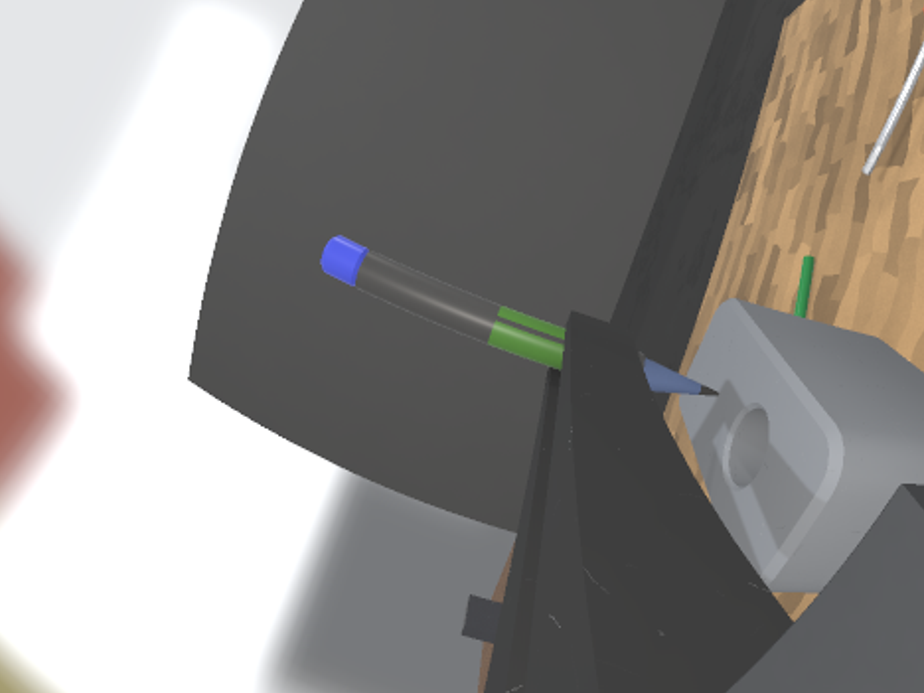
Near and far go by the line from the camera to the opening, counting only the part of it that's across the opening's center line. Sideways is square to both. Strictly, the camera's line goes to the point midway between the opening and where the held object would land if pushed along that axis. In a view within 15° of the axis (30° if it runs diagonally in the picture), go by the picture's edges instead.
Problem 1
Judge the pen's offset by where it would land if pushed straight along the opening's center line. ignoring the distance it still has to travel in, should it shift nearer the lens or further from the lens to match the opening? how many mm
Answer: nearer the lens, 14.0 mm

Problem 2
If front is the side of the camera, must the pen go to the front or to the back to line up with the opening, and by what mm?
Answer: To the front, 14.0 mm.

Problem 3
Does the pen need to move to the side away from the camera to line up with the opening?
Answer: No

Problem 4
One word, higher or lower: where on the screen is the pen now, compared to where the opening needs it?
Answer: higher
